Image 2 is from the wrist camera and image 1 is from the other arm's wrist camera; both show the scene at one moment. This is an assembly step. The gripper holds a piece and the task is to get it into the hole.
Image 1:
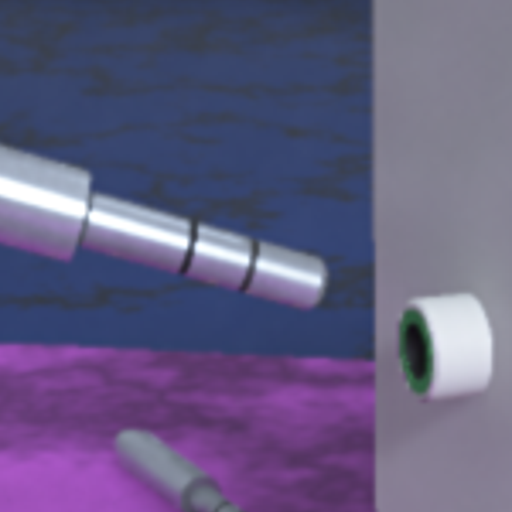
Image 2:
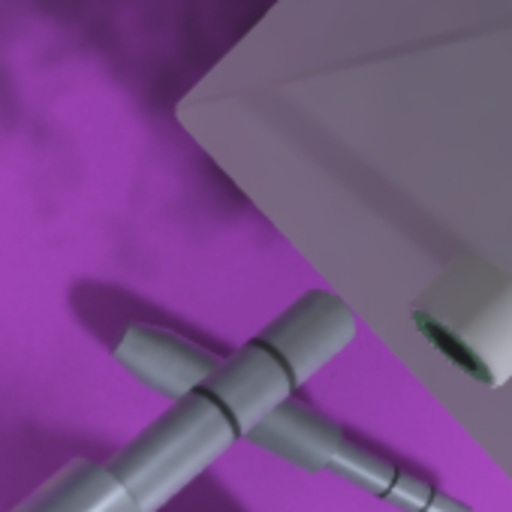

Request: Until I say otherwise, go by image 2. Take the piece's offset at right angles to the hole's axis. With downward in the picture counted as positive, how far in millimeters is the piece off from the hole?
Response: -10.4 mm

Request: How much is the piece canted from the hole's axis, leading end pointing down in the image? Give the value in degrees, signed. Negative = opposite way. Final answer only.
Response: 2

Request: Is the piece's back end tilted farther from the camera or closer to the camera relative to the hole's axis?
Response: Closer

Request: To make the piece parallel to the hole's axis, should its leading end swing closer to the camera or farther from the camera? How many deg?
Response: 21° closer

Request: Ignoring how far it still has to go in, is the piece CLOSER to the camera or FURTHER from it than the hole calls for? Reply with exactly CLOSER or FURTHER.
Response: CLOSER

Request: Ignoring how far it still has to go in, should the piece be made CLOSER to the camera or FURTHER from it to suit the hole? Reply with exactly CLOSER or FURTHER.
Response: FURTHER
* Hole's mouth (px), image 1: [415, 351]
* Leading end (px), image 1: [320, 286]
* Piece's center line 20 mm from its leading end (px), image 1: [161, 240]
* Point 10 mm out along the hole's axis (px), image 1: [338, 360]
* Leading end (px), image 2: [334, 310]
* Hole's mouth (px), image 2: [451, 346]
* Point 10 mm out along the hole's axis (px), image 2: [378, 416]
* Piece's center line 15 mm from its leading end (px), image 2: [226, 403]
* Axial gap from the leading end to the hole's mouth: 7.0 mm
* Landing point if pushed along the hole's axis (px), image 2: [388, 257]
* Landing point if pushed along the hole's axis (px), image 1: [373, 280]
